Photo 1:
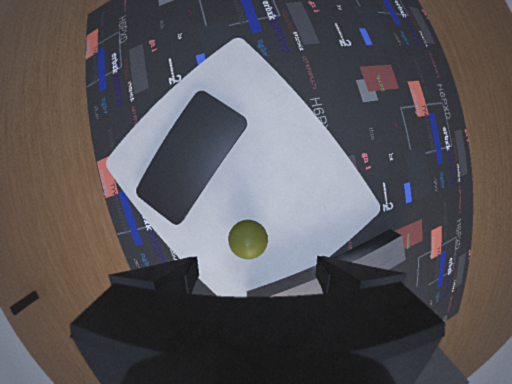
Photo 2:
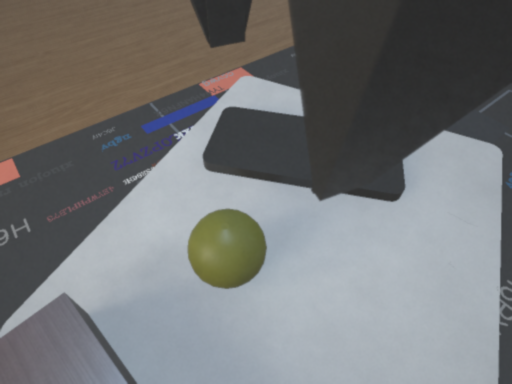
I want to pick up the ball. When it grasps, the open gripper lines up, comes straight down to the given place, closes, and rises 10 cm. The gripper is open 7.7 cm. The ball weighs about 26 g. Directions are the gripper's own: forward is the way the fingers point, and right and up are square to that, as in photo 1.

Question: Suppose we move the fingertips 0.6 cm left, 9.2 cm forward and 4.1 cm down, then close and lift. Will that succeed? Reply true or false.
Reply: false
